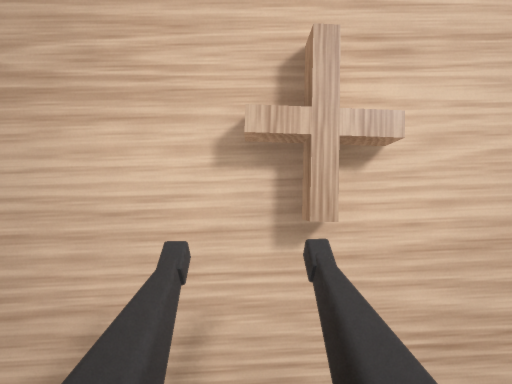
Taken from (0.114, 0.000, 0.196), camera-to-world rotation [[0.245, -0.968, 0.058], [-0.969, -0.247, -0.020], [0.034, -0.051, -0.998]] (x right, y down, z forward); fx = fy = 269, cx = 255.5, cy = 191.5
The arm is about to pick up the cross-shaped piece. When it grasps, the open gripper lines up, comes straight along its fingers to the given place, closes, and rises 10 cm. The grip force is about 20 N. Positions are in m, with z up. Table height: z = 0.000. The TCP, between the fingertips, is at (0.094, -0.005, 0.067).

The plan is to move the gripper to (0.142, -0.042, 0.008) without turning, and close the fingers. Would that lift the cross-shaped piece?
Yes.

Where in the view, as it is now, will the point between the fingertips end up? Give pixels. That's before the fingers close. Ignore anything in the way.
(315, 180)

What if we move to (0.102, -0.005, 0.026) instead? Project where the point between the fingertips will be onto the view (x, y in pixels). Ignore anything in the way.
(250, 225)
